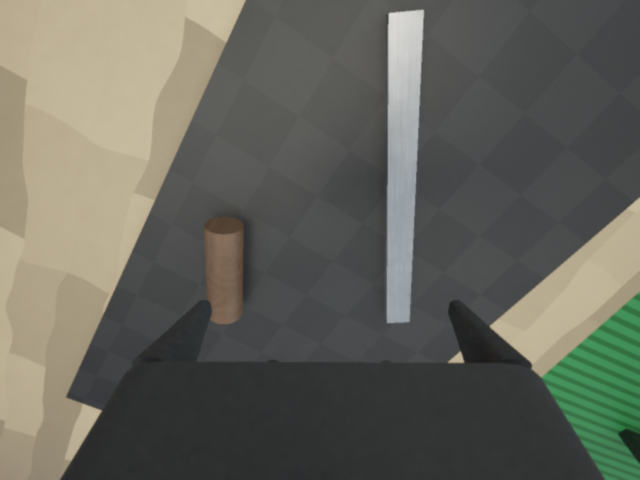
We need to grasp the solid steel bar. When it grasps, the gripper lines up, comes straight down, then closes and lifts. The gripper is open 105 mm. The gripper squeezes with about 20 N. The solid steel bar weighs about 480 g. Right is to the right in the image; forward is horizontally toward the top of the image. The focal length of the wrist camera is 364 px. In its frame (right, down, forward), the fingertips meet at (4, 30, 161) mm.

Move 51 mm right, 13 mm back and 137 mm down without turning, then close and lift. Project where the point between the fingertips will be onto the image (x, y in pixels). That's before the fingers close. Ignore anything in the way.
(393, 207)

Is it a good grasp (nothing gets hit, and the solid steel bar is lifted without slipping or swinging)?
Yes.

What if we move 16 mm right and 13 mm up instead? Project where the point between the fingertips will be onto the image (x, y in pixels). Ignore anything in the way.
(369, 328)

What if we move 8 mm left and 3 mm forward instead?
(310, 302)

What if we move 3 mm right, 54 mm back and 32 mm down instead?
(332, 343)

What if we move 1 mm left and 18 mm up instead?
(327, 336)
